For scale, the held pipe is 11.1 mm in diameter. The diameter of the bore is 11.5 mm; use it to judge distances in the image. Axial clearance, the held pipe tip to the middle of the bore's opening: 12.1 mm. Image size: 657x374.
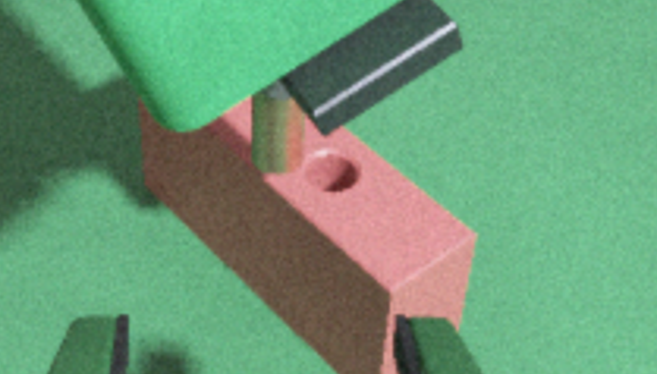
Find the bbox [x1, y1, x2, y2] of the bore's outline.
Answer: [305, 151, 357, 189]

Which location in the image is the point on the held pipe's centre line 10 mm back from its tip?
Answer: (278, 122)

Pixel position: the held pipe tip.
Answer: (277, 156)

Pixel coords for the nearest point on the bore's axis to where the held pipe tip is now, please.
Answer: (334, 131)

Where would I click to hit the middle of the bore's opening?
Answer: (331, 170)

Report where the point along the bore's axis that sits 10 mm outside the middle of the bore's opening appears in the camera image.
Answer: (333, 138)

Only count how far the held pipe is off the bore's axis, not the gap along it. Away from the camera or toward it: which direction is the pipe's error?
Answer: Toward the camera.

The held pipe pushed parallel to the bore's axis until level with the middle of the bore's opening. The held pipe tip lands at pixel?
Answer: (276, 195)

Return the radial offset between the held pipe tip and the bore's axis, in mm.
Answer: 14 mm
